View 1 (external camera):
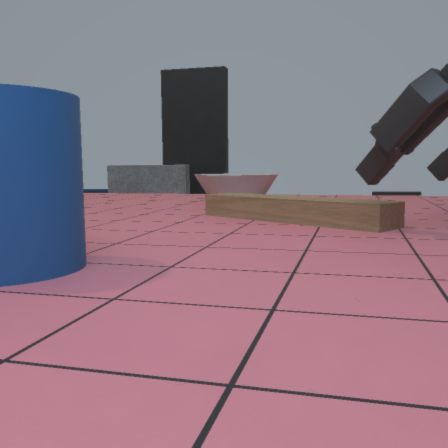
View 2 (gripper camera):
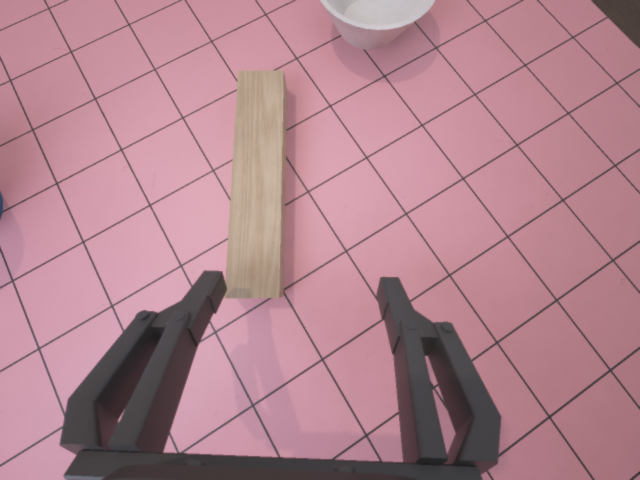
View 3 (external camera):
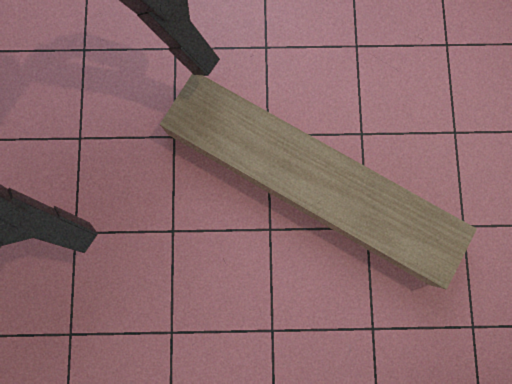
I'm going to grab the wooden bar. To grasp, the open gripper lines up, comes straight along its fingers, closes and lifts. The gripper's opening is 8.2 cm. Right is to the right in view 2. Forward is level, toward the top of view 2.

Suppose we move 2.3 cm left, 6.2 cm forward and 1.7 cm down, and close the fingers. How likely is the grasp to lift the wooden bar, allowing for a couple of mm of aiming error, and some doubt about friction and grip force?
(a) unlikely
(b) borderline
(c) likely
c

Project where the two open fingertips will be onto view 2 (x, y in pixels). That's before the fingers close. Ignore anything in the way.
(207, 183) and (333, 188)

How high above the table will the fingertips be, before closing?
1.7 cm

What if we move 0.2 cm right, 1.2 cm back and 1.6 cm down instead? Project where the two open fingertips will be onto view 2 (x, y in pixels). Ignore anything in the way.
(236, 300) and (375, 305)

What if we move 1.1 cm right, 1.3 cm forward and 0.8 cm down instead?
(250, 257) and (392, 262)

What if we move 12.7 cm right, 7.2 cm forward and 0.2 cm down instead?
(448, 158) and (586, 163)

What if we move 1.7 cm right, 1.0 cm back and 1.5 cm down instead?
(263, 297) and (402, 302)
